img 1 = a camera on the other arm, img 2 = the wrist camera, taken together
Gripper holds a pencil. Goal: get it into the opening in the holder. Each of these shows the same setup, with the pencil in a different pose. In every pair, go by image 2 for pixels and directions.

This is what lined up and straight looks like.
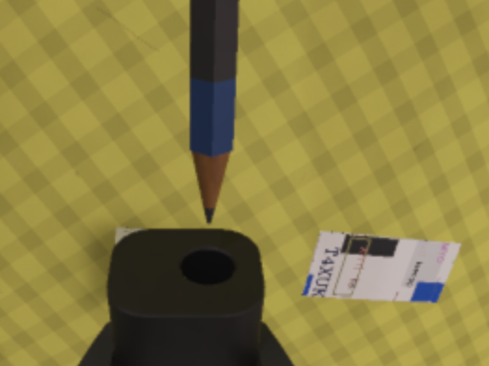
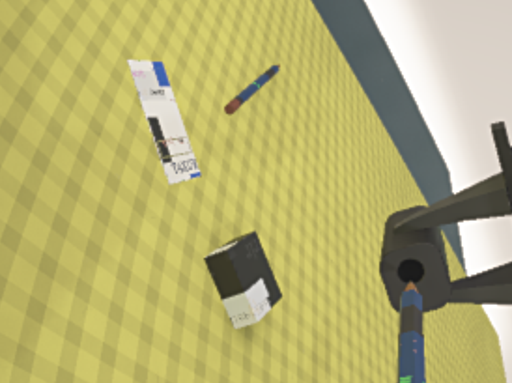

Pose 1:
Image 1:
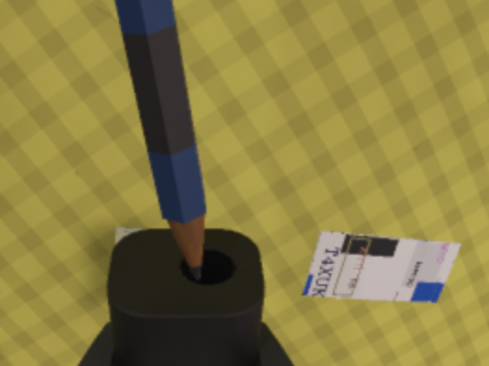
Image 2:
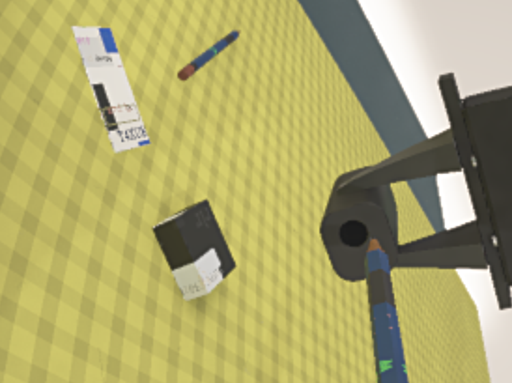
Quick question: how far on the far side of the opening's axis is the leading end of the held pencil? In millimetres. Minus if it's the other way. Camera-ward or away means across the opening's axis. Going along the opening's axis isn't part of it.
-1

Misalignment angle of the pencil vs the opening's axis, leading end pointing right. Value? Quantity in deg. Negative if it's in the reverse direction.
-6

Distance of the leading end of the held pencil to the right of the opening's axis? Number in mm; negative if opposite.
7

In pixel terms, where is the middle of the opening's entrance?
(353, 234)

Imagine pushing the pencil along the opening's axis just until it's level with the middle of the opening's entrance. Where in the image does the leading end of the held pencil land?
(373, 233)

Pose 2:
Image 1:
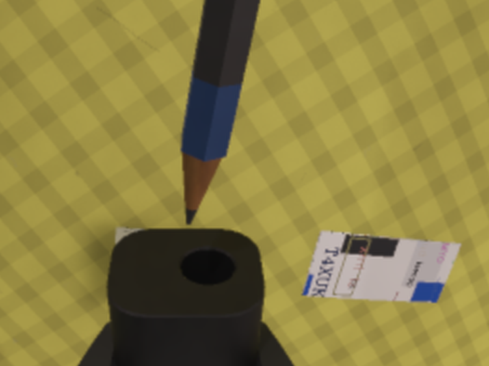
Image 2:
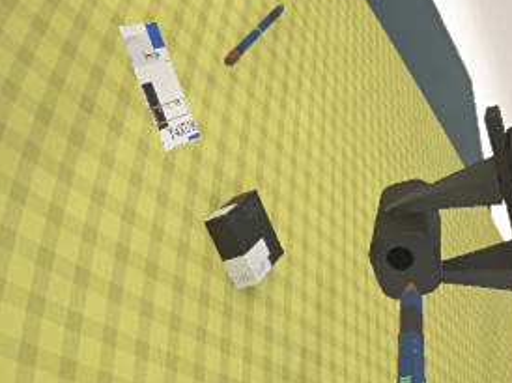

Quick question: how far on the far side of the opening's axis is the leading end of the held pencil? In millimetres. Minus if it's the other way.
2

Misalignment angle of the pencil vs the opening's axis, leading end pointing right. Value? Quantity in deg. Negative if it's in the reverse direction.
-1

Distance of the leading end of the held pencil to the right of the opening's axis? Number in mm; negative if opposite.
5

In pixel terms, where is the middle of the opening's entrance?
(400, 259)

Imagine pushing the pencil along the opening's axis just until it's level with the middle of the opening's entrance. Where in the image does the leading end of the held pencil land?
(412, 264)
